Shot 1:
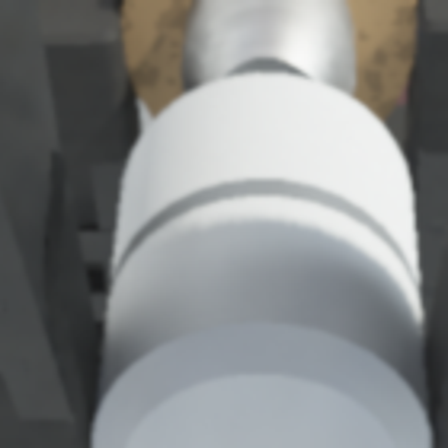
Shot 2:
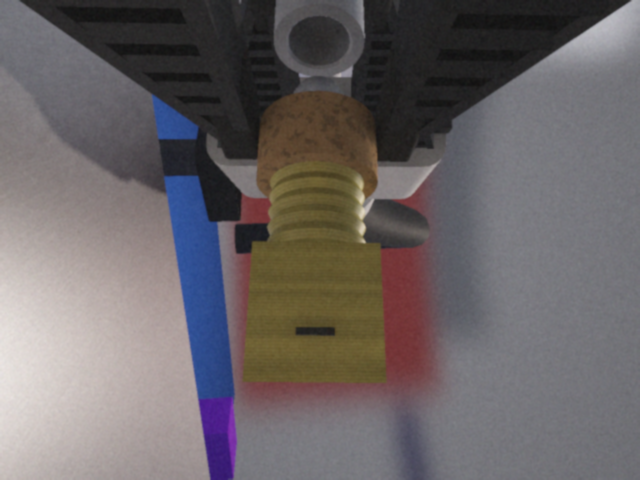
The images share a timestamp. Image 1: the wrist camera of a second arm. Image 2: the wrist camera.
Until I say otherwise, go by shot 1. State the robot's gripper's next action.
It's lined up and straight, so slide it straight in.
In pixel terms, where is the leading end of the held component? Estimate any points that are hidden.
(267, 113)
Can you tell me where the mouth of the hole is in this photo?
(266, 216)
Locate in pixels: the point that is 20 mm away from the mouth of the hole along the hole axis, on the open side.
(269, 49)
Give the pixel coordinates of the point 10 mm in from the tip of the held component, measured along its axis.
(269, 37)
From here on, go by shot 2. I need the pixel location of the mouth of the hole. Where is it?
(319, 44)
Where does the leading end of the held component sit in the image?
(318, 90)
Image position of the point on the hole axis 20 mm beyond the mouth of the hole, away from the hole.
(318, 125)
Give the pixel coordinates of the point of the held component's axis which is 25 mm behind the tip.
(316, 206)
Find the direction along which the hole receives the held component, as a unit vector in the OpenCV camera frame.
[0.01, -0.94, 0.34]
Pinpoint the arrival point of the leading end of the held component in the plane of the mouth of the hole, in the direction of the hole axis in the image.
(318, 44)
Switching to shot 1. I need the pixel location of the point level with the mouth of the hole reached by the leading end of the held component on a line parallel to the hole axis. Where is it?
(265, 217)
